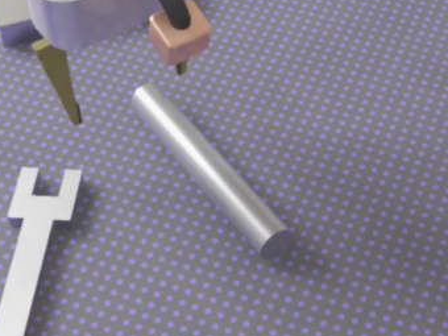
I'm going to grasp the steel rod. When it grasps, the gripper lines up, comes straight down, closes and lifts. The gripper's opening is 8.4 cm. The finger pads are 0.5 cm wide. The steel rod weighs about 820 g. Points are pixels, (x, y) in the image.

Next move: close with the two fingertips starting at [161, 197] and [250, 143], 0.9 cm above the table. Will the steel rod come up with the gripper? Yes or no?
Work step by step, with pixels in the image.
Way in: clear.
The fingers overlap it by 1.8 cm from their tips.
Width at the pads: 2.7 cm
Once gripped, the pads press on it about 5° from head-on.
Weight: about 820 g
Center of mass: [207, 166], 0.1 cm horizontally from the middle of where it's gripped
The pads can hold that.
Answer: Yes
